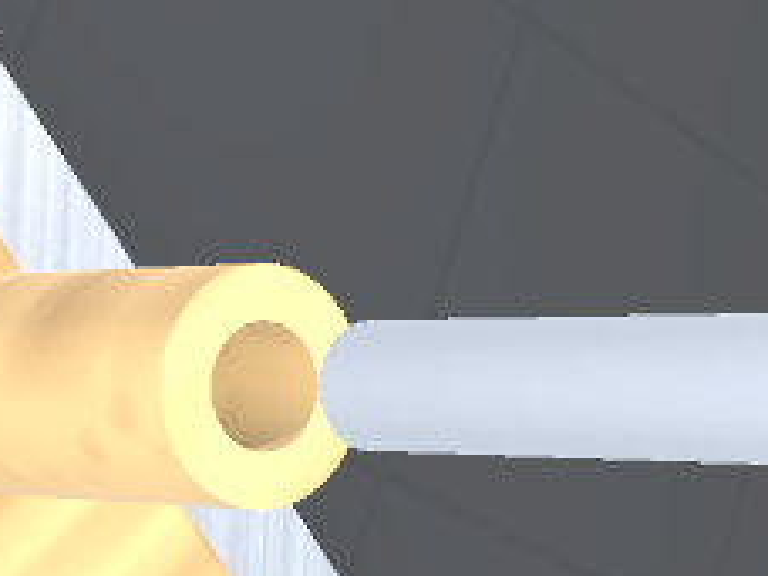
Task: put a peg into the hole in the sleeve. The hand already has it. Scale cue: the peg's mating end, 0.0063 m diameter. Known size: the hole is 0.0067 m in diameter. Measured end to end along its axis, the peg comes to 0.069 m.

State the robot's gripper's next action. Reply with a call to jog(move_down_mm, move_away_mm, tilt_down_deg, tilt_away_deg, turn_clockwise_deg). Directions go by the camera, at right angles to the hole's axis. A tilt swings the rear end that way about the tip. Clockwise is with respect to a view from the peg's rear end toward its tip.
jog(0.1, 0.1, 0, 0, 0)
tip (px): (370, 385)
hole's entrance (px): (265, 386)
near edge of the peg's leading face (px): (318, 385)
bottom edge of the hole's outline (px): (264, 452)
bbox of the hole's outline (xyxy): [210, 320, 317, 452]
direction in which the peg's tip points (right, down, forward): [-0.77, 0.01, 0.64]
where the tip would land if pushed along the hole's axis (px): (264, 384)
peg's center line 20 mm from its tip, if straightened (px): (672, 387)
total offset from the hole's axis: 0.1 mm
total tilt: 0°
